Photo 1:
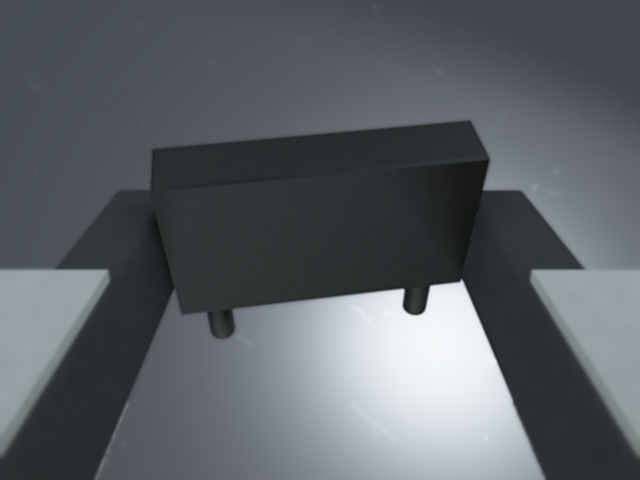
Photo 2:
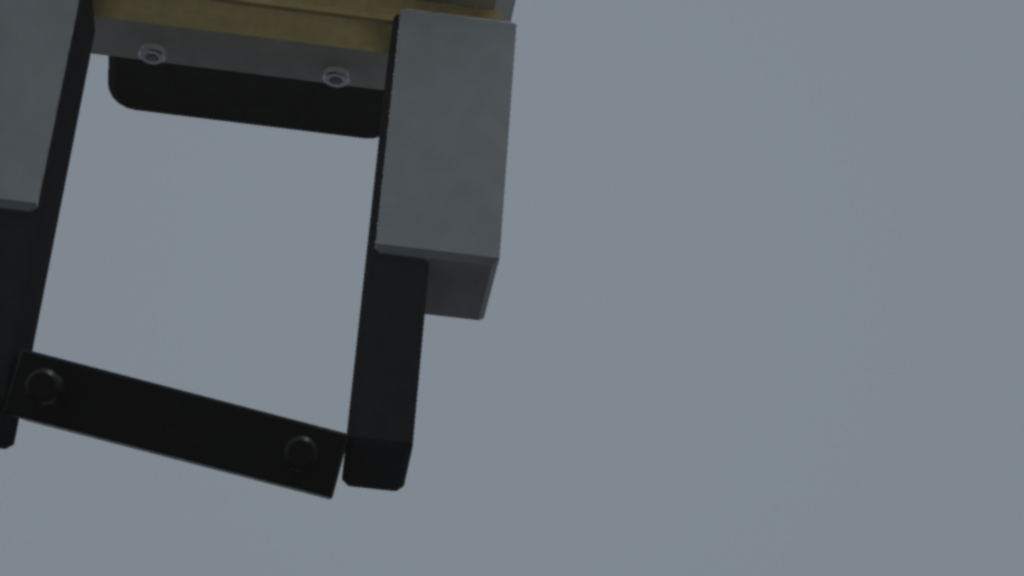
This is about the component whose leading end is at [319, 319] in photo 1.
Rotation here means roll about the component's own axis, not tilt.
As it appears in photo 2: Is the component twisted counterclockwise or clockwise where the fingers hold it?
Clockwise
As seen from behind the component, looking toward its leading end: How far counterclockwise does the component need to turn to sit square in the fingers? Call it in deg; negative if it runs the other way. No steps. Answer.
-8
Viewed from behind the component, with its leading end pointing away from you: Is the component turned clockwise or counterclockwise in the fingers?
Counterclockwise
